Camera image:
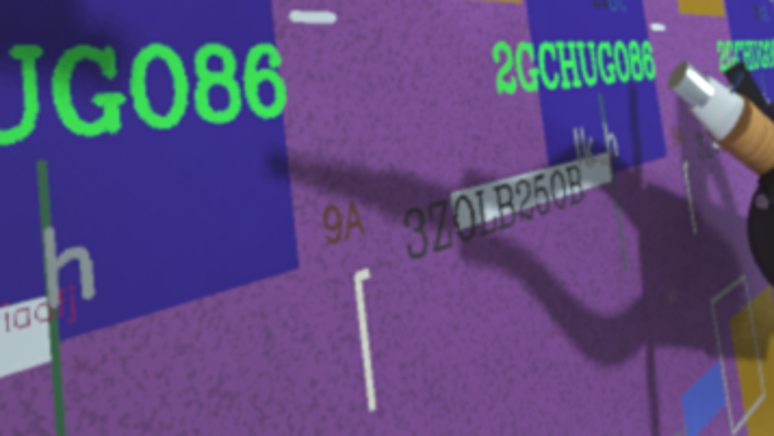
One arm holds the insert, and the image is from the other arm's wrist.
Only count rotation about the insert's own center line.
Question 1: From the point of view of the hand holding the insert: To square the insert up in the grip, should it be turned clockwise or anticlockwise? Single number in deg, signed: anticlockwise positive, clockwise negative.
29

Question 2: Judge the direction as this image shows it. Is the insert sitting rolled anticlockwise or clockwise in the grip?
Anticlockwise

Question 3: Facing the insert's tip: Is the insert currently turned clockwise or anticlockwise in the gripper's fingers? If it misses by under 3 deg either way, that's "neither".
Anticlockwise

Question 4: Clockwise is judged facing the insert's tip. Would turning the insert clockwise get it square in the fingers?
Yes
